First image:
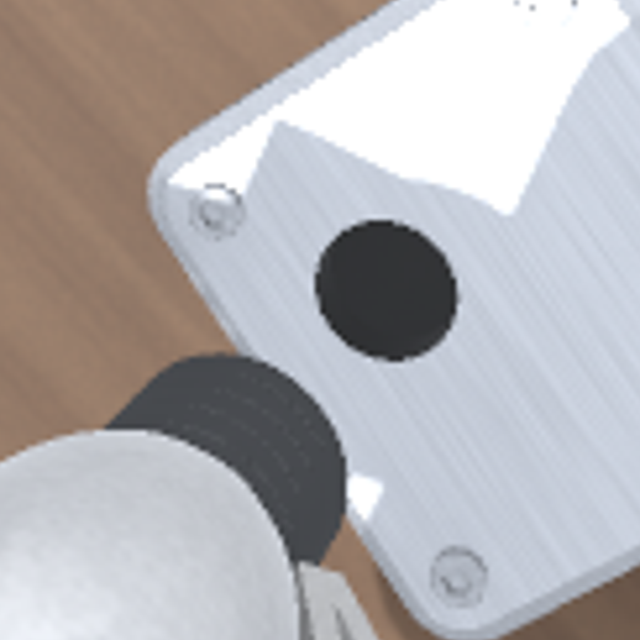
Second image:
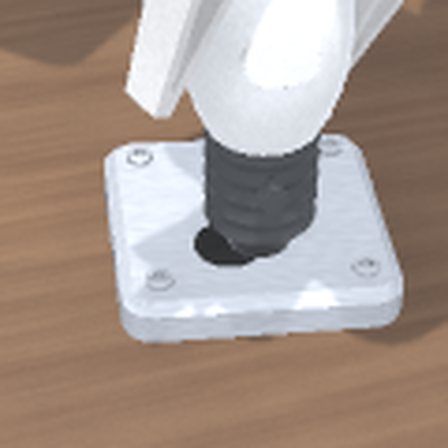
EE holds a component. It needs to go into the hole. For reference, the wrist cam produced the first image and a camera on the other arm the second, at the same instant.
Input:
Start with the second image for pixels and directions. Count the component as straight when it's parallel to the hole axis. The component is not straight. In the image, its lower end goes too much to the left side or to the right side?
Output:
right

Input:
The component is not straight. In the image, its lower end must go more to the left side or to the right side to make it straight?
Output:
left

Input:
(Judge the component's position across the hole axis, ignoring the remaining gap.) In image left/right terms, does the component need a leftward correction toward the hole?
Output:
Yes

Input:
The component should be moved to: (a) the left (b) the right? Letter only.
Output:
a

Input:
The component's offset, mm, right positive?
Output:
4.3 mm

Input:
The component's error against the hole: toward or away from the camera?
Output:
Toward
